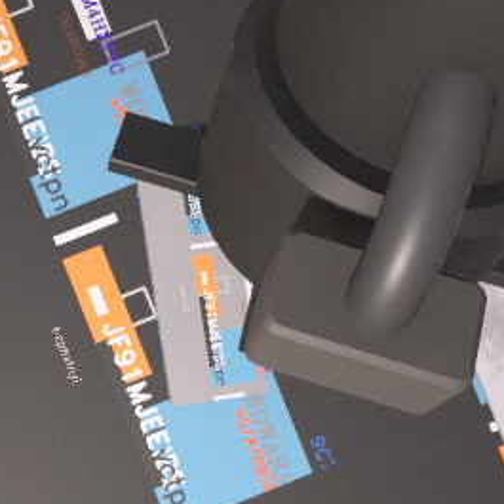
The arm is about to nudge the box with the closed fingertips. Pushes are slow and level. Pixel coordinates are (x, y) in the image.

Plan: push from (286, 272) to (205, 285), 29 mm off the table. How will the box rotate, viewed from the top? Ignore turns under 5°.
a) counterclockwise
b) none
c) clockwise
b
